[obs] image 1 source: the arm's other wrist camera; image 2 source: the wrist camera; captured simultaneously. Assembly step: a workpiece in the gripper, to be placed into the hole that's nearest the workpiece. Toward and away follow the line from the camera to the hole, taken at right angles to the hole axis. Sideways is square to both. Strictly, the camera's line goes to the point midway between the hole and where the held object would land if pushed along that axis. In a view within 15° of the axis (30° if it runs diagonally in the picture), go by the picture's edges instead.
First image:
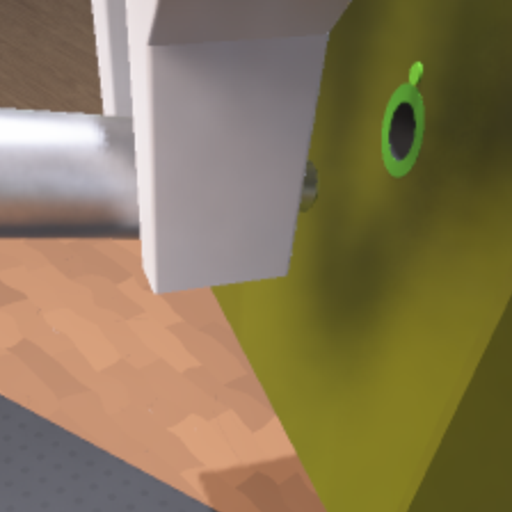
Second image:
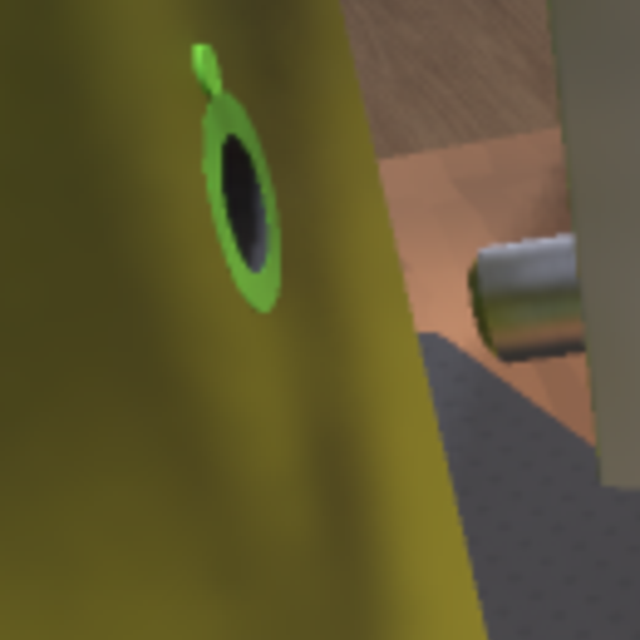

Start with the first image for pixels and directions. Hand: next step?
Swing the workpiece's rear end 5° down in the image and 4° away from the camera, pivoting on its leading end. Shift the workpiece 5.0 mm up in the image and 1.8 mm towards the camera. Then guide it straight in.
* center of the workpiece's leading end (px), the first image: (311,186)
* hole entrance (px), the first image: (401,131)
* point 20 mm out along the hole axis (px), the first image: (244,141)
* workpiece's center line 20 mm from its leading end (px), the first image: (155,181)
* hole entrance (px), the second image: (244,205)
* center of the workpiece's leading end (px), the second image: (480,309)
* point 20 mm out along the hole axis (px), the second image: (638,202)
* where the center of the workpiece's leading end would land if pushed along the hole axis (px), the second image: (279,310)
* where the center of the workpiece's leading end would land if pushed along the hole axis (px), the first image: (390,180)
